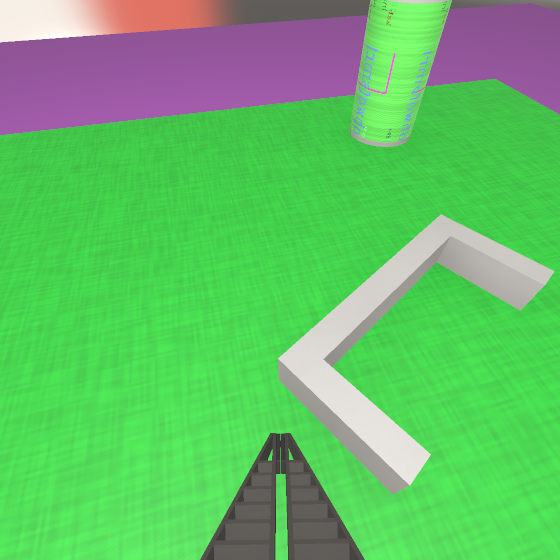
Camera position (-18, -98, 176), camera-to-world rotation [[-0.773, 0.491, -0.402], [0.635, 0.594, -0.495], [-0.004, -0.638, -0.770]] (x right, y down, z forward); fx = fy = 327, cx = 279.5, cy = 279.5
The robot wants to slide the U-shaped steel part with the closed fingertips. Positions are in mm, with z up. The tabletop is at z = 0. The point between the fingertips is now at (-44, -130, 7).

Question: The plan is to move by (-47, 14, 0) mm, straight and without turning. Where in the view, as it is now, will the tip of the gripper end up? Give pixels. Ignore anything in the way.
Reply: (368, 398)

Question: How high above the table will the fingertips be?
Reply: 7 mm

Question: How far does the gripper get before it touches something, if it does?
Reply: About 19 mm

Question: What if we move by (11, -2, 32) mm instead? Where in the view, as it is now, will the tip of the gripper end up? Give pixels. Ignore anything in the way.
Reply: (254, 432)

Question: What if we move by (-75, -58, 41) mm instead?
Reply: (318, 242)

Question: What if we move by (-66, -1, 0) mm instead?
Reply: (371, 356)

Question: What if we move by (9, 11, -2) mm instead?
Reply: (279, 474)

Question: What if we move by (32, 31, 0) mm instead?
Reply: (268, 559)
